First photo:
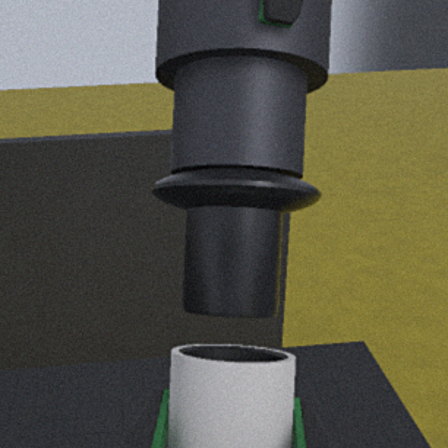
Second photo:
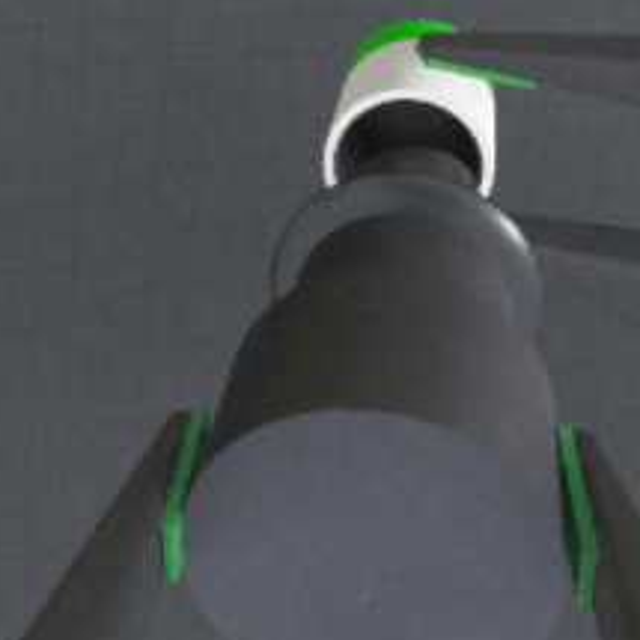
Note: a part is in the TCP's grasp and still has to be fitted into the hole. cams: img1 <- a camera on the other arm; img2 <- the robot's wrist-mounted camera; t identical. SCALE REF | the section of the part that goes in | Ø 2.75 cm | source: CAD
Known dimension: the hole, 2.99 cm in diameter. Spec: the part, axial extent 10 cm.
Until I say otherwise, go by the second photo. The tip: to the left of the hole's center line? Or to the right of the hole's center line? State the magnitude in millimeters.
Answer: right, 2.5 mm

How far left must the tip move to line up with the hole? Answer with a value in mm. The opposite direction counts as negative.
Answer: 2.5

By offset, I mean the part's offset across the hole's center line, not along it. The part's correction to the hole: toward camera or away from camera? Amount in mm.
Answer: Toward camera, 2.1 mm.

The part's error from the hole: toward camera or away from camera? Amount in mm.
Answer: Away from camera, 2.1 mm.

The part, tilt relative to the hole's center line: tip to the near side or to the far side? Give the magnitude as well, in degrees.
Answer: 0 degrees
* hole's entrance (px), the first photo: [232, 353]
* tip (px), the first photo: [229, 313]
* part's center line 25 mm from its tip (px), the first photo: [233, 226]
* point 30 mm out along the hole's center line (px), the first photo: [237, 250]
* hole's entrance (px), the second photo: [407, 167]
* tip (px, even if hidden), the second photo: [414, 203]
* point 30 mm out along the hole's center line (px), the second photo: [396, 236]
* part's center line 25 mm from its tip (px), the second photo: [406, 266]
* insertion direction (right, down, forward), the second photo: [0.18, -0.40, 0.90]
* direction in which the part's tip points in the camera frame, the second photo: [0.18, -0.40, 0.90]
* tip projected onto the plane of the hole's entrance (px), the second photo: [417, 178]
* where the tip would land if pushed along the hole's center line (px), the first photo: [227, 354]
